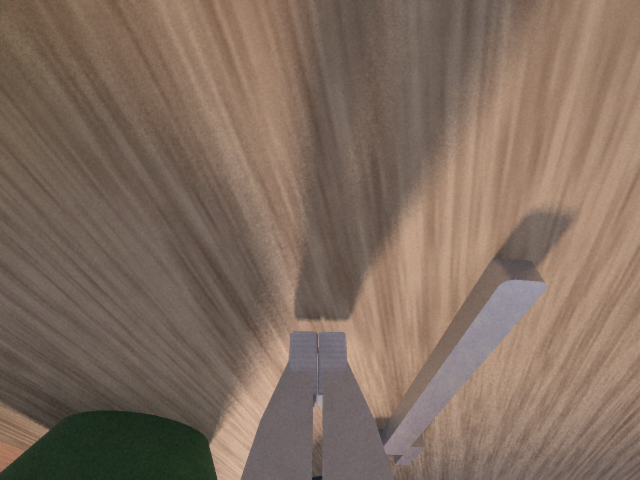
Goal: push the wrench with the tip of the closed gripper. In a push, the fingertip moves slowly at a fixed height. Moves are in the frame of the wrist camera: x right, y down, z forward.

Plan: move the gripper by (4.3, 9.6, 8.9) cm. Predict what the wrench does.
It slides, and turns counterclockwise by about 10° (seen from above).

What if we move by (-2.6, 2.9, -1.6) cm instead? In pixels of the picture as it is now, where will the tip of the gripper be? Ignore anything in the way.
(238, 438)

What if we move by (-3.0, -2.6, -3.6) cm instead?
(209, 279)

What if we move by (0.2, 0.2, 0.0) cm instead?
(322, 343)

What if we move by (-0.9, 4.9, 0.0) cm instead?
(295, 469)
